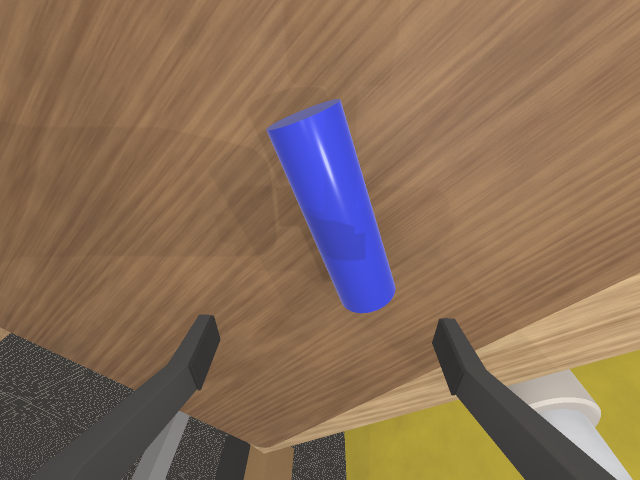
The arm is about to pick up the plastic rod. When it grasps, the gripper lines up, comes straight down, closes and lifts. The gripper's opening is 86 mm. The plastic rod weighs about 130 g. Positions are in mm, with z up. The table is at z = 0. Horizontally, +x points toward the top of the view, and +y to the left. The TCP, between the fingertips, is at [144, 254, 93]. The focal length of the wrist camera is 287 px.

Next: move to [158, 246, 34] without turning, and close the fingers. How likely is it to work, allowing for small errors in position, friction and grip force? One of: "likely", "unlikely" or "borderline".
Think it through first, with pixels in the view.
Open fingertips: [263, 225] and [422, 226]
Their height above the table: 34 mm
Way in: clear.
The fingers overlap it by 4 mm from their tips.
They meet a corner or a slope.
That's too steep for friction to hold.
Answer: unlikely

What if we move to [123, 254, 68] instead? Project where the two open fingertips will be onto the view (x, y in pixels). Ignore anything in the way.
[241, 316] and [410, 318]

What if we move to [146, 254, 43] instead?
[246, 252] and [406, 253]

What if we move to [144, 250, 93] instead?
[229, 327] and [447, 330]

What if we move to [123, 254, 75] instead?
[237, 327] and [414, 329]

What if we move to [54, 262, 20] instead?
[260, 333] and [371, 335]

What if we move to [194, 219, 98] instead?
[301, 222] and [605, 224]

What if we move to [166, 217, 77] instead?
[312, 259] and [529, 261]

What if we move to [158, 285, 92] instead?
[130, 298] and [359, 302]
